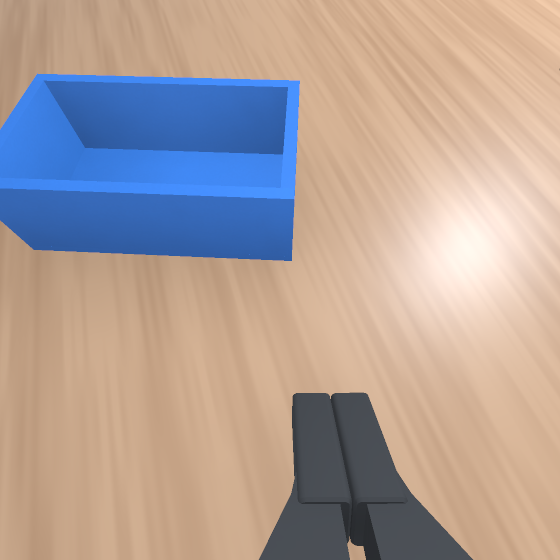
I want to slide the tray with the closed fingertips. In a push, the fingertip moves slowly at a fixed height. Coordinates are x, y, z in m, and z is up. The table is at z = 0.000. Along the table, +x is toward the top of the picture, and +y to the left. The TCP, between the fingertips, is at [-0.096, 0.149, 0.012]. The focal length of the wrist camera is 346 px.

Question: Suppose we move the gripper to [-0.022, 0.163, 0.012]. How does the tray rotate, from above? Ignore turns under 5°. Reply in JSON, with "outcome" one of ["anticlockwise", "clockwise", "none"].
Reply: {"outcome": "anticlockwise"}

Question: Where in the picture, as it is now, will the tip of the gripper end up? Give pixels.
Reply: [274, 191]

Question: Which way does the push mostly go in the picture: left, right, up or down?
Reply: up
